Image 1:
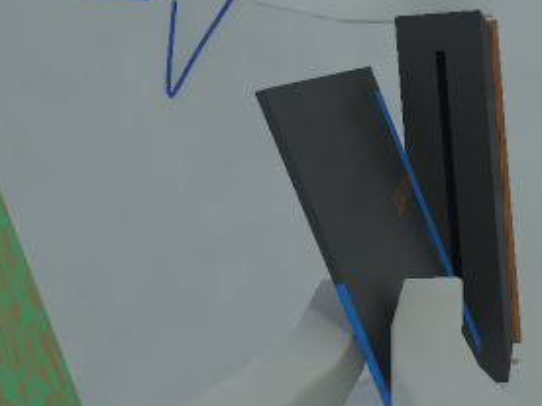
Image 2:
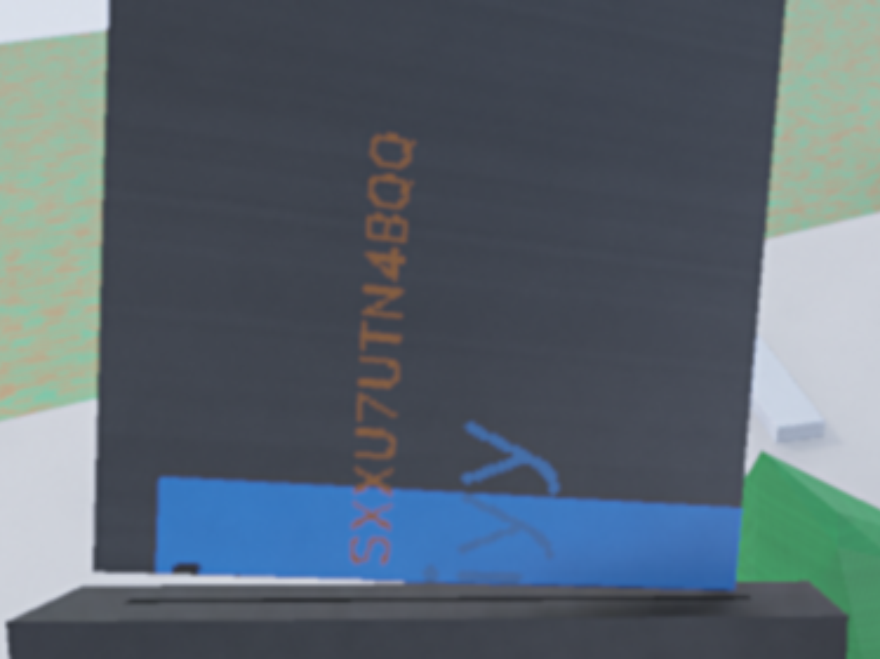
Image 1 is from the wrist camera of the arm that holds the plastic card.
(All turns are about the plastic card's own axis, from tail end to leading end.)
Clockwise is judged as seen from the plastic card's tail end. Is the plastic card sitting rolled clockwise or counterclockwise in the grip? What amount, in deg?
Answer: counterclockwise, 21°
